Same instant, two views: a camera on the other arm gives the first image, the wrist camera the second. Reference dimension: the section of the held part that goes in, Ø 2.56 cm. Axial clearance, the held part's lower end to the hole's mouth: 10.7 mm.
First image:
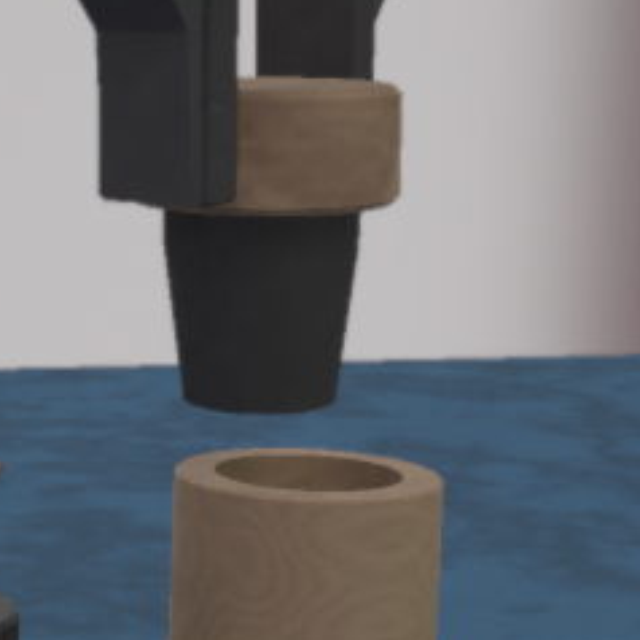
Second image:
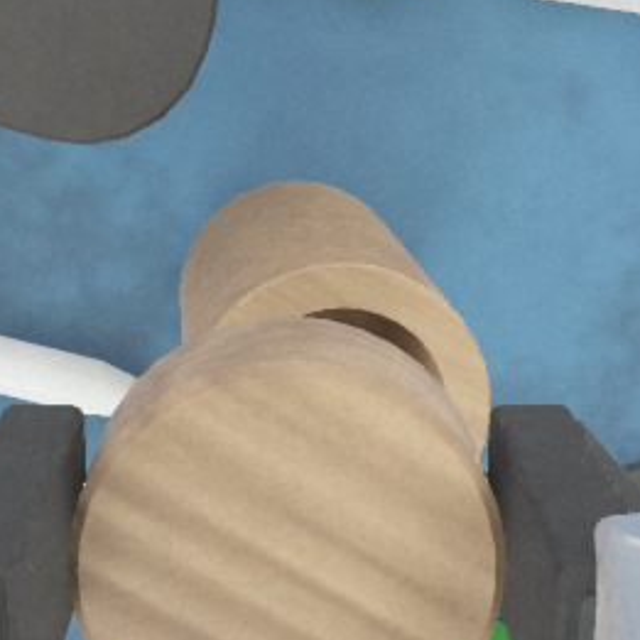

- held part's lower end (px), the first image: (259, 396)
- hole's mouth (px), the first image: (308, 472)
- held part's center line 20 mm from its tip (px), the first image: (261, 247)
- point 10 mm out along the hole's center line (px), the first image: (311, 399)
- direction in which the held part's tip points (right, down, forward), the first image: [-0.01, 0.99, 0.17]
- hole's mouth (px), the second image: (339, 413)
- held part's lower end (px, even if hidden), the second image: (286, 407)
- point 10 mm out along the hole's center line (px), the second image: (350, 442)
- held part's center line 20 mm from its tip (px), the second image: (286, 476)
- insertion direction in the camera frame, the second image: [-0.09, -0.23, 0.97]
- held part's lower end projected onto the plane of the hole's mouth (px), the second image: (279, 378)
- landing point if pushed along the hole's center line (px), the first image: (255, 476)
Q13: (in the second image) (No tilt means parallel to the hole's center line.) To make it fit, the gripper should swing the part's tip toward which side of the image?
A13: Left
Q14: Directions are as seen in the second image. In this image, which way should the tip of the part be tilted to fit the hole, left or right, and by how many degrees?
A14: Left, 5 degrees
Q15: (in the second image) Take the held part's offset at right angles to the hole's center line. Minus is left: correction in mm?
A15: 5.5 mm
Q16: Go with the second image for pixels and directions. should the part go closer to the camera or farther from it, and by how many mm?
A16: farther from the camera, 6.5 mm
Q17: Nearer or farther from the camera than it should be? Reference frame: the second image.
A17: nearer
